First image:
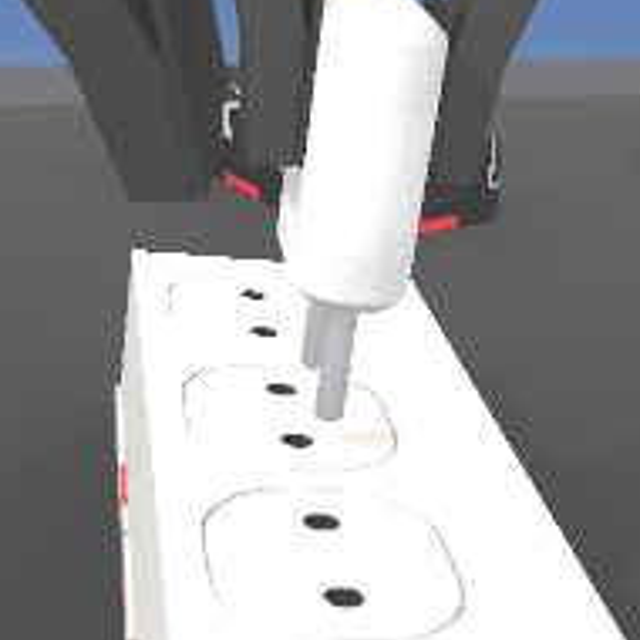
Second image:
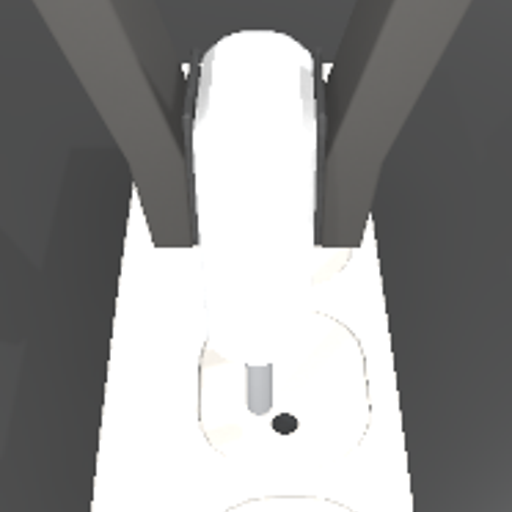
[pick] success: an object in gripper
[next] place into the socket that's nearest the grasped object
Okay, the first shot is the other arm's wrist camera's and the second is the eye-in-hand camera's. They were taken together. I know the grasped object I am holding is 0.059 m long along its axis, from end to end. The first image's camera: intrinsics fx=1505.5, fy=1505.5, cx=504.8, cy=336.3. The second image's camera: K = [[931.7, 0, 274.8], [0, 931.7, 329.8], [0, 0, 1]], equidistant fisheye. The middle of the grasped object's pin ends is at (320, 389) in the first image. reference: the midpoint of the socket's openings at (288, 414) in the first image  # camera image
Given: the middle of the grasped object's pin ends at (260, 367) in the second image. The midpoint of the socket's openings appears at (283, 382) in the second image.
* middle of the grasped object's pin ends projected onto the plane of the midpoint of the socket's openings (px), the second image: (260, 382)
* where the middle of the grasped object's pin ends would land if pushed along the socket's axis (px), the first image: (316, 416)
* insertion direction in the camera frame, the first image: [-0.17, 0.93, 0.33]
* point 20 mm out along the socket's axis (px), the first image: (305, 289)
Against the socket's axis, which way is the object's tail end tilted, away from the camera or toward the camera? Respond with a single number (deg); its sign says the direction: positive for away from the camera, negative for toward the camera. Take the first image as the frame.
-1
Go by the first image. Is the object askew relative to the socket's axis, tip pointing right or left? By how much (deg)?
1° left
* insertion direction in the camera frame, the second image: [-0.01, 0.68, 0.73]
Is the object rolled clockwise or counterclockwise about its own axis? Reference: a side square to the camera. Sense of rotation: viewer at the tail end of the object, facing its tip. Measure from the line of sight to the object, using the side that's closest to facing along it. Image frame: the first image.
counterclockwise
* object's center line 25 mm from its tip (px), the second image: (258, 264)
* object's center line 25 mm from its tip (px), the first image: (343, 233)
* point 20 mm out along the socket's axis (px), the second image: (285, 307)
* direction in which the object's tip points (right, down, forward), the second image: [0.00, 0.70, 0.72]
